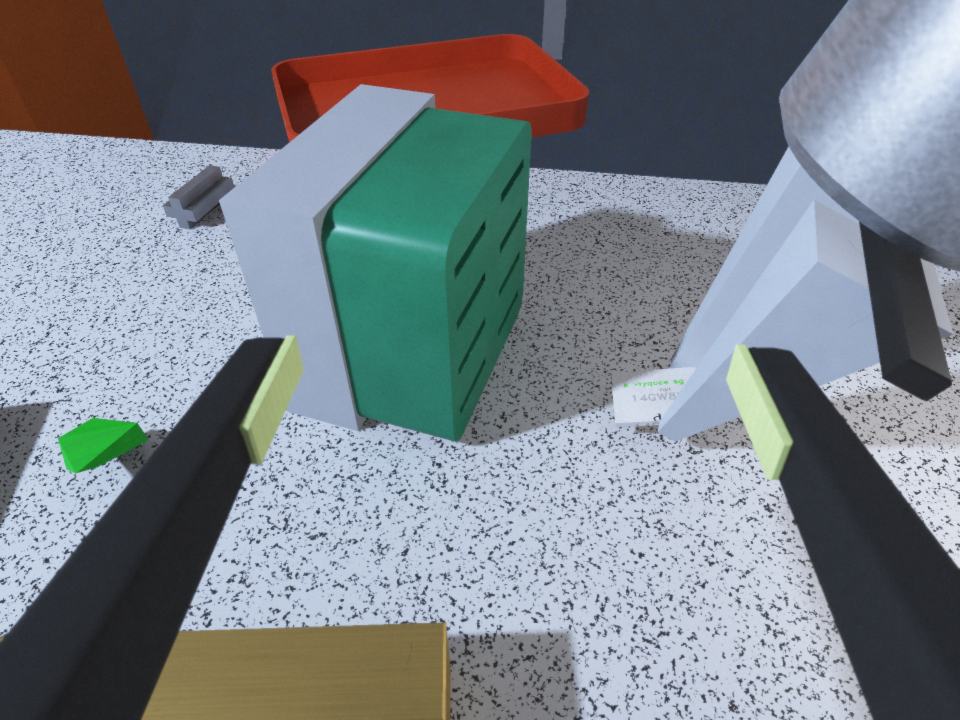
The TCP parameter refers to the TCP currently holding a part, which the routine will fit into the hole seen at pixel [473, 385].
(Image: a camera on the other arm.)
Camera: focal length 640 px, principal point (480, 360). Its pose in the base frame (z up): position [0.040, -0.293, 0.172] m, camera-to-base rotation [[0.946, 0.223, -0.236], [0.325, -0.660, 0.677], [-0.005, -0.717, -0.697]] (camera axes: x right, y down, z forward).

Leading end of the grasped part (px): (613, 399)
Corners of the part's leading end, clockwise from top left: (610, 373), (615, 423), (615, 427), (611, 377)
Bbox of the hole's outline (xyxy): [460, 356, 485, 415]
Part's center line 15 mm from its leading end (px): (657, 396)
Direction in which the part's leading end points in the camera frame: [-0.98, 0.08, 0.19]
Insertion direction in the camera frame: [-0.95, -0.22, 0.24]
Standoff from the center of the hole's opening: 46 mm
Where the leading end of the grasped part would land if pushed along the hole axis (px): (487, 369)
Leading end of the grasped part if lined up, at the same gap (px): (607, 418)
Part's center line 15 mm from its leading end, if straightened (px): (656, 409)
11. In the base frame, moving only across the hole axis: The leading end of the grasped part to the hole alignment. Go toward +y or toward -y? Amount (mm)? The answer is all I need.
15 mm -y
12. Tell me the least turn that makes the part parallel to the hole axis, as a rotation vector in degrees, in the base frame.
[0, 11, -14]
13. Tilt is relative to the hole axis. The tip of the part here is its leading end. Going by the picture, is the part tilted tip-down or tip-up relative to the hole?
tip-down
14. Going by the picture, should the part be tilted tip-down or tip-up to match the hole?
tip-up
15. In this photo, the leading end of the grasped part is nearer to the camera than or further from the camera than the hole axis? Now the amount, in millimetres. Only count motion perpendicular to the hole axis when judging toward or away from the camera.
15 mm further
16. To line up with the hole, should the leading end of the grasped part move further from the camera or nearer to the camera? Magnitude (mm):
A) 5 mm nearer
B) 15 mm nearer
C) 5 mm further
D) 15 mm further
B
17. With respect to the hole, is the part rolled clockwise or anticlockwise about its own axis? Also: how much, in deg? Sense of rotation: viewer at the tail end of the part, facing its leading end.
0 deg
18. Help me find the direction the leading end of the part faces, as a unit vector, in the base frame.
[-0.95, -0.24, -0.19]
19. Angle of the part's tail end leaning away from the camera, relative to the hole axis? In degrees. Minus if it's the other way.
2
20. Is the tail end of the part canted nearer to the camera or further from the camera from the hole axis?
Further
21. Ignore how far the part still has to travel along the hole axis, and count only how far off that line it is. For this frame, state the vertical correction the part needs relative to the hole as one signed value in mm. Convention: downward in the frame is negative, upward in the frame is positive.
-7 mm
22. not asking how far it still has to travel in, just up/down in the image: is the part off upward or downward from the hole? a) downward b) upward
b
